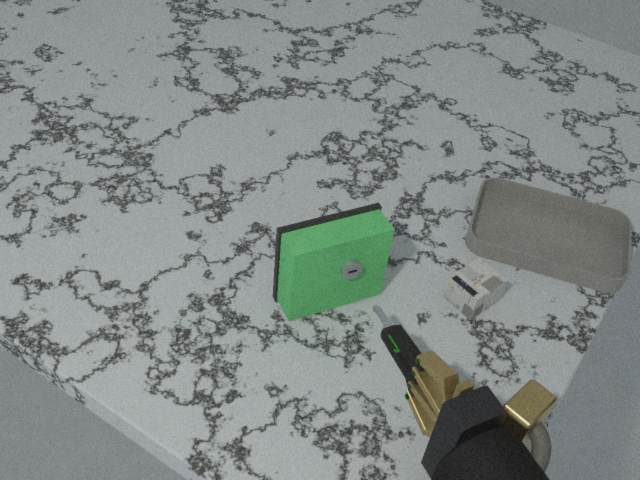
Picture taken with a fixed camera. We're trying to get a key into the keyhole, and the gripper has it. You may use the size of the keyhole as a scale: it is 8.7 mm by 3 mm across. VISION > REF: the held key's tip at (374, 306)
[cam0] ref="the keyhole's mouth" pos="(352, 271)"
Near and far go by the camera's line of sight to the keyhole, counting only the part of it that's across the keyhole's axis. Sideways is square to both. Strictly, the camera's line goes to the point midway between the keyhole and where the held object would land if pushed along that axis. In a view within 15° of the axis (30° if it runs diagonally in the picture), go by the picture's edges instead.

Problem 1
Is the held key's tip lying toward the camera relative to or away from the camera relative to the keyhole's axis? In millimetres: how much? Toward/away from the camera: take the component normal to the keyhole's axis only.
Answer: away, 0.4 mm

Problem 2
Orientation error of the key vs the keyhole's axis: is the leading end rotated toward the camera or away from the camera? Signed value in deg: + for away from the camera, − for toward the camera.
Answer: -1

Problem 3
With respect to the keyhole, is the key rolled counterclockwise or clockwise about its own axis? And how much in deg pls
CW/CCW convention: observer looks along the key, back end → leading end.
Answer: Hard to tell from this view: probably between 35° clockwise and 9° counterclockwise. I'd look again from closer, or from another side.

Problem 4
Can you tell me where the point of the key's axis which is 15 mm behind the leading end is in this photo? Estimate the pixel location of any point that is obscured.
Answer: (382, 319)

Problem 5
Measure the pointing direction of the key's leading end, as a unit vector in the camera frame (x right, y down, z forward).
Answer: [-0.43, -0.66, 0.61]

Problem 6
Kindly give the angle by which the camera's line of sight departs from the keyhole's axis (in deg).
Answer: 55°

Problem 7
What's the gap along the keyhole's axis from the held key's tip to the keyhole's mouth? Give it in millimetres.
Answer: 42.7 mm

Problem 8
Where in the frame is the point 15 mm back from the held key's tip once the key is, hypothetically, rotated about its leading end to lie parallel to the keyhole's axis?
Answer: (382, 319)

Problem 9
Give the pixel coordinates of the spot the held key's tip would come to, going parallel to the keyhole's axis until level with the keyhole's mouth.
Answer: (352, 272)

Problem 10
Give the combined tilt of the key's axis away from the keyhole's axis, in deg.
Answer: 2°
